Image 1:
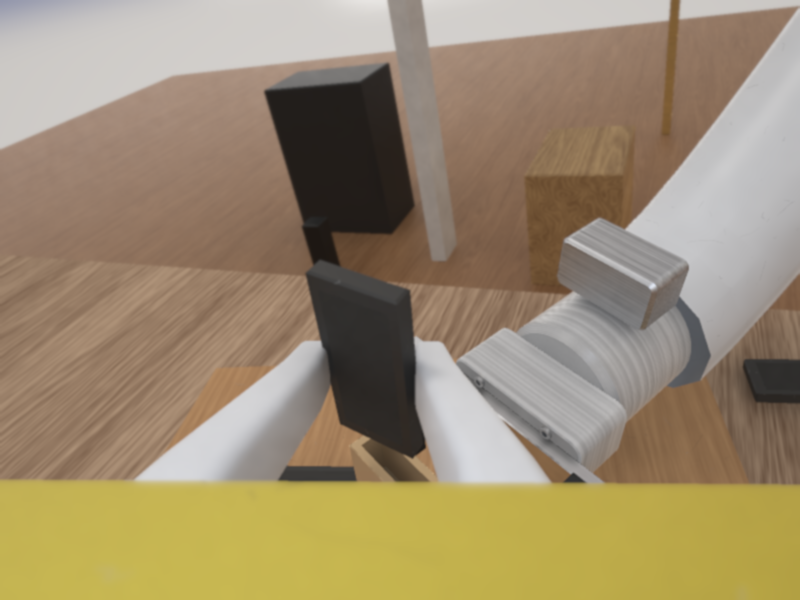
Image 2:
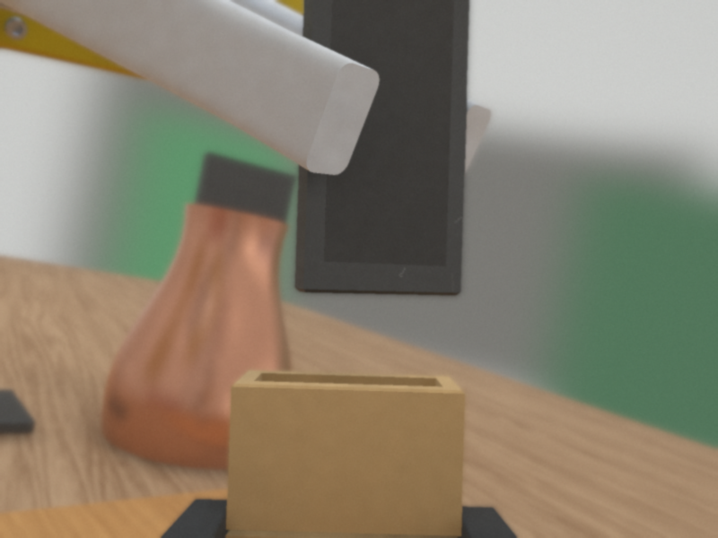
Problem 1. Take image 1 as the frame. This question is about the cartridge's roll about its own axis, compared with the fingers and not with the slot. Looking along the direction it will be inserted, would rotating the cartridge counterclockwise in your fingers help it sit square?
Yes
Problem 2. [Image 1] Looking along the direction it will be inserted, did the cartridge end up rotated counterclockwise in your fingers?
No
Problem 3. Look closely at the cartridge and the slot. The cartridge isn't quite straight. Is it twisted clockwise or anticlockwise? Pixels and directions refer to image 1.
anticlockwise
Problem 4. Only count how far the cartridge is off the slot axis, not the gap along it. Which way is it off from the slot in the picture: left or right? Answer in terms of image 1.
Left
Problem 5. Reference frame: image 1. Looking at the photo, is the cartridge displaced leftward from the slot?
Yes
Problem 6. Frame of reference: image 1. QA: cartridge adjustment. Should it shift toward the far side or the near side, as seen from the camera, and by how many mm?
Near side, 2.9 mm
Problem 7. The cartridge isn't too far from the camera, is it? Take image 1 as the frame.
Yes, it is.
